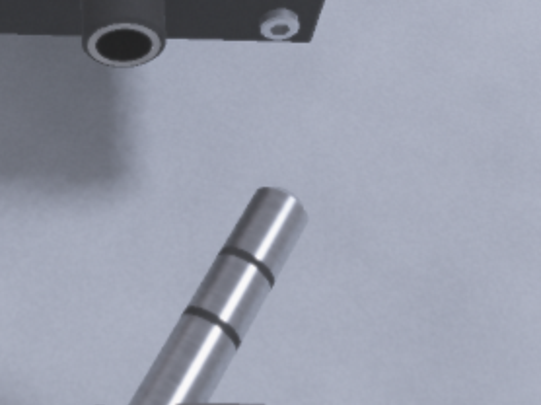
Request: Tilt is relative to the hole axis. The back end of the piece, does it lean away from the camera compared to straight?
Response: No
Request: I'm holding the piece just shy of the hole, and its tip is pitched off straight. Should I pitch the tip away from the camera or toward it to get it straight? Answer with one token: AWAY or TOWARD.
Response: TOWARD
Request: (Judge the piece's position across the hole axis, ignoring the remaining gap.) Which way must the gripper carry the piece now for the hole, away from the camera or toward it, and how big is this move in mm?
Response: Toward the camera, 2.4 mm.
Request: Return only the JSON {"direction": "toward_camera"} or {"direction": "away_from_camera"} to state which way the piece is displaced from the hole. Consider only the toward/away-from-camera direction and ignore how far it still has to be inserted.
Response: {"direction": "away_from_camera"}
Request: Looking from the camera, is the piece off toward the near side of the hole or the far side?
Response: Far side
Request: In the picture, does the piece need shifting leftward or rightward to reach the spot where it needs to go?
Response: It needs shifting leftward.
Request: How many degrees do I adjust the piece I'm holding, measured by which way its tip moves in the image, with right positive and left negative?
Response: -32.5°
